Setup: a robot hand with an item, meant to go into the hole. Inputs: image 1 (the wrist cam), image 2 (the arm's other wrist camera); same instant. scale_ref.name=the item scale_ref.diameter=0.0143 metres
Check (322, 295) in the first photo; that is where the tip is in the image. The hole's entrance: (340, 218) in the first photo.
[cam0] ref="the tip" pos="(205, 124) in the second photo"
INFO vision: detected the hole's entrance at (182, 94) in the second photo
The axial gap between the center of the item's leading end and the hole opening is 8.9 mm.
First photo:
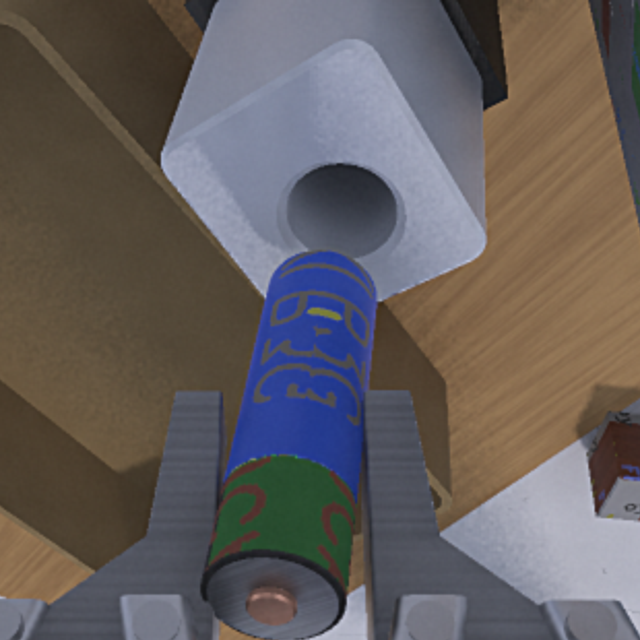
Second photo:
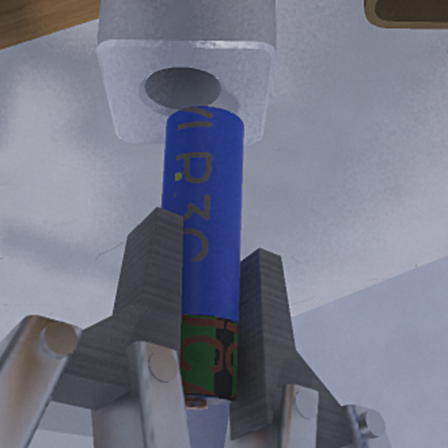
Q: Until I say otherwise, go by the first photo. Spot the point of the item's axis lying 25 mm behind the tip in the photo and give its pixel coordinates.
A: (301, 425)

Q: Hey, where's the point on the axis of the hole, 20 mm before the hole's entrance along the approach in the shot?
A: (327, 315)

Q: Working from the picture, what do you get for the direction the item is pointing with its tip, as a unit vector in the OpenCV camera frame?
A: [0.13, -0.72, 0.68]

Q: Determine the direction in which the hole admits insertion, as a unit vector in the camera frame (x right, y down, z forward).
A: [0.12, -0.75, 0.65]

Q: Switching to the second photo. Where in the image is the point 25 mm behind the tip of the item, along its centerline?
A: (199, 255)

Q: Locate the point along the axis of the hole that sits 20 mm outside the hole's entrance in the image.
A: (179, 189)

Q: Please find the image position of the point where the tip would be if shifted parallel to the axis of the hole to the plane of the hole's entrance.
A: (206, 82)

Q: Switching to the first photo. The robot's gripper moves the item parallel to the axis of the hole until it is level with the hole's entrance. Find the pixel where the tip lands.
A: (328, 254)

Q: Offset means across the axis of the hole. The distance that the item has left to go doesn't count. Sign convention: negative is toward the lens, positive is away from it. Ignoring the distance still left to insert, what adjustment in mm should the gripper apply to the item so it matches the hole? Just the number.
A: -5.9

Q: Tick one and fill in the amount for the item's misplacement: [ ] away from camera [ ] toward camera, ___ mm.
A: Away from camera, 5.9 mm

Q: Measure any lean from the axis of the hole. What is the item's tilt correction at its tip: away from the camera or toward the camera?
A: The tip needs 3° toward the camera.

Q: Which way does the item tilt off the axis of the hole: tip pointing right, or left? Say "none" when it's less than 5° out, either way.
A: none

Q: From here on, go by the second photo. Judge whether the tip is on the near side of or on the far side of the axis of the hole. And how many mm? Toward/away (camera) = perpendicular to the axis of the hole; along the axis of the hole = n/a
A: 4.1 mm to the near side

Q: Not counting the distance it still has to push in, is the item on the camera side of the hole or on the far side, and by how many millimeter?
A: On the camera side, 4.1 mm.

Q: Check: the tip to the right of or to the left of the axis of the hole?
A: right

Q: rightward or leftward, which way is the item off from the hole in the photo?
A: rightward
